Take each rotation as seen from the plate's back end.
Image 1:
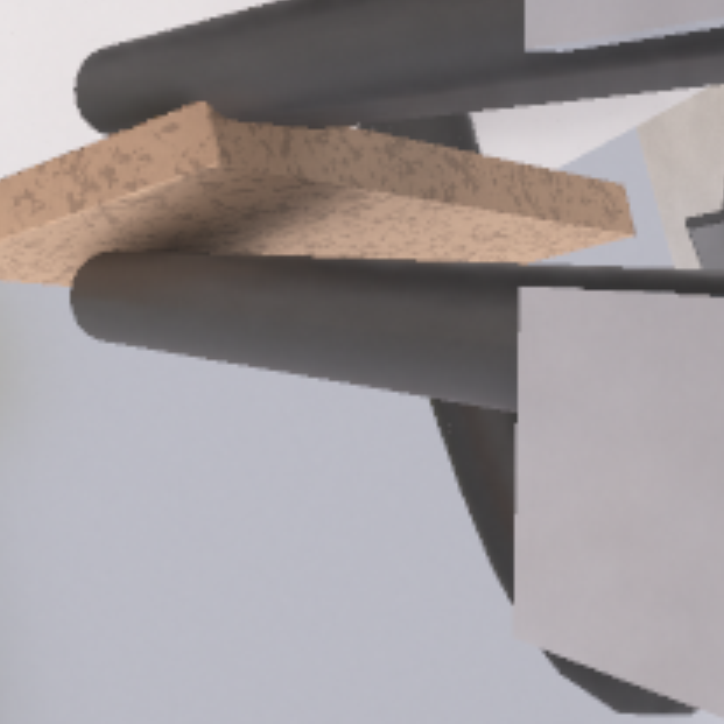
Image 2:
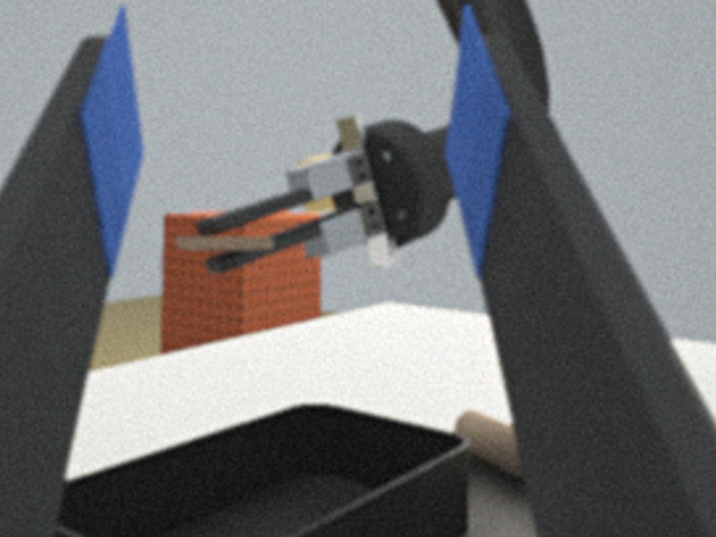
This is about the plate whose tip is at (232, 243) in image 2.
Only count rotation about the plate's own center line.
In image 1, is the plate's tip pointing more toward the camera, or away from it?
Away
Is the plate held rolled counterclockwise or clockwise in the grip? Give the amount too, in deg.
Counterclockwise, 16°
